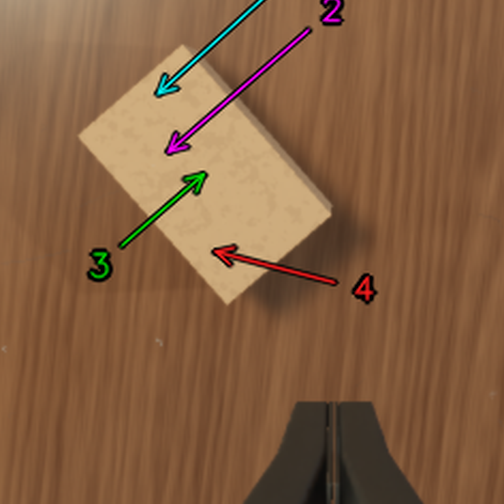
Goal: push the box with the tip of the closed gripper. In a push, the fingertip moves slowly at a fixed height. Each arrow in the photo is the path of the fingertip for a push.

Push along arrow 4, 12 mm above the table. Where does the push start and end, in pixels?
From (334, 282) to (215, 251)

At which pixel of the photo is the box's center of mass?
(211, 172)

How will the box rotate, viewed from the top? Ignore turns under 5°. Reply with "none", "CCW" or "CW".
CW
